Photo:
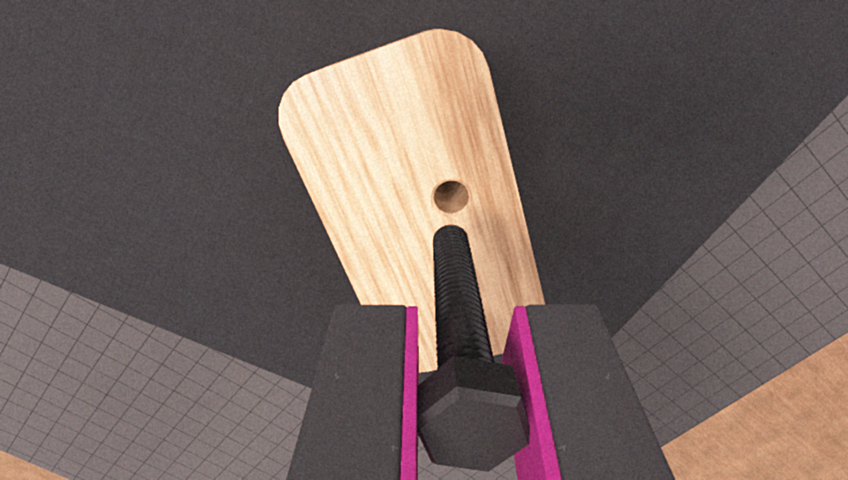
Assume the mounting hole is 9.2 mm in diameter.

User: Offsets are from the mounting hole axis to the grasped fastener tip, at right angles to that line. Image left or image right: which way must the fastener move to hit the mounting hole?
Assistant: Image right

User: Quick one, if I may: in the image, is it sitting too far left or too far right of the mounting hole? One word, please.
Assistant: left

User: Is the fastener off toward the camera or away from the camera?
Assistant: away from the camera

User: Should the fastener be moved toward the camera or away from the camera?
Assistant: toward the camera
